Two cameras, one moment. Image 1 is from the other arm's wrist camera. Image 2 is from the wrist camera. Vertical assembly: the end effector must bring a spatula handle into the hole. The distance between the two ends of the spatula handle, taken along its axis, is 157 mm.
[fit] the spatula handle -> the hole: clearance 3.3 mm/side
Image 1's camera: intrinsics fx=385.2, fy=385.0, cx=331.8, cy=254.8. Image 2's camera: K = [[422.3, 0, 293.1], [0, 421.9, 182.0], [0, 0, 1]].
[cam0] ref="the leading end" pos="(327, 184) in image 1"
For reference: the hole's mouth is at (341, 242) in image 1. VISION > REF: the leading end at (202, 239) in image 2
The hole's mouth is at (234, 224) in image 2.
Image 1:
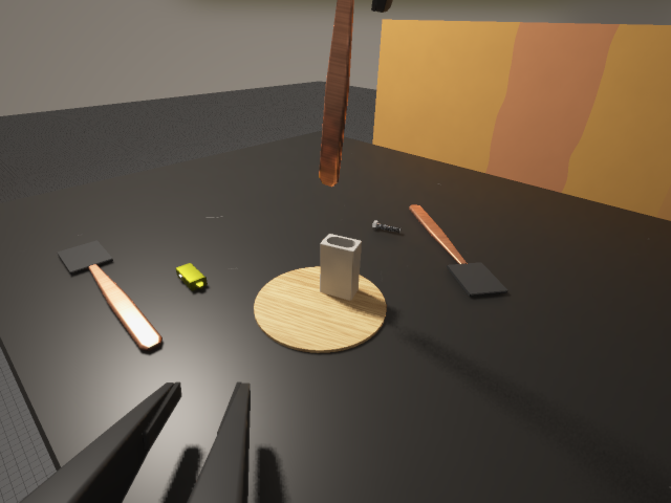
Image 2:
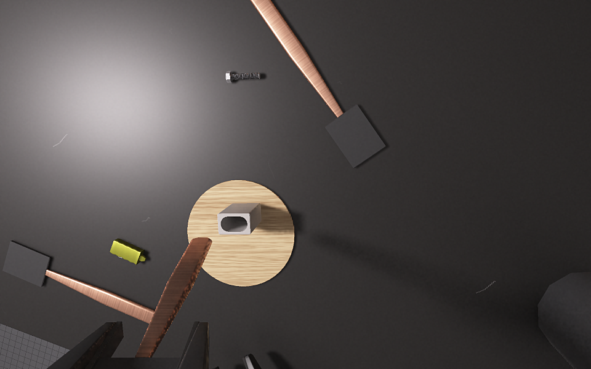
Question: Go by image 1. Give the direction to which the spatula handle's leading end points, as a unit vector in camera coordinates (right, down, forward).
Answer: [-0.09, 0.76, 0.65]

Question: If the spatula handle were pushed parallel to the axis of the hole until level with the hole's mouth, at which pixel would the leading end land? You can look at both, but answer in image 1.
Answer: (326, 239)

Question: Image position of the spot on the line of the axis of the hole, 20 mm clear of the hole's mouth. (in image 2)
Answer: (226, 231)

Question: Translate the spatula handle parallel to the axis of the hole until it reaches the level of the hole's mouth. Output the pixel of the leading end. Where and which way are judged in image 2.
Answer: (220, 224)

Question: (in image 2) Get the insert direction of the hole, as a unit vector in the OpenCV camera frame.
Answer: [0.12, -0.14, 0.98]

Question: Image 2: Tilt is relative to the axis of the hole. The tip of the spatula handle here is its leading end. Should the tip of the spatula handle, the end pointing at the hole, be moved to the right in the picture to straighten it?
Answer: Yes

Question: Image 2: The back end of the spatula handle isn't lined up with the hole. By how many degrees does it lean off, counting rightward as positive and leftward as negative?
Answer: +7.5°

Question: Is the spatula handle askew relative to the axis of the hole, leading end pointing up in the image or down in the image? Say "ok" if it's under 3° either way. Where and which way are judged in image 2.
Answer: up

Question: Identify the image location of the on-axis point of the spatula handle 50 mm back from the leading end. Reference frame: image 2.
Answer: (184, 275)

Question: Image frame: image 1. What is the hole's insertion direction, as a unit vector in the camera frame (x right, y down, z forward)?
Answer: [-0.02, 0.85, 0.52]
